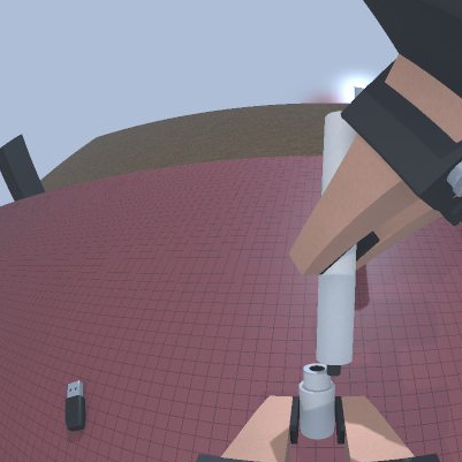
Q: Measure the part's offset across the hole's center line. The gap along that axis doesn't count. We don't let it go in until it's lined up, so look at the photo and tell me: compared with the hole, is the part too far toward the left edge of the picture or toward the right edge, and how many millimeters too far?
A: Toward the right edge, 5 mm
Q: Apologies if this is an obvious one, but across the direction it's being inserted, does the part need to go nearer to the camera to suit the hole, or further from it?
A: further
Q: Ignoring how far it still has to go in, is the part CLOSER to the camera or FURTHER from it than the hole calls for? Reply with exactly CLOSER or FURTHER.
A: CLOSER
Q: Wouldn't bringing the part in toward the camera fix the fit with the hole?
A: No
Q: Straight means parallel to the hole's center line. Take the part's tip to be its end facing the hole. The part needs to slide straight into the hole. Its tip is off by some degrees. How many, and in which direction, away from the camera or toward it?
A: 1.6 degrees, toward the camera.
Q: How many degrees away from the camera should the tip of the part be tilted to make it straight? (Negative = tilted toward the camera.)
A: 1.6°
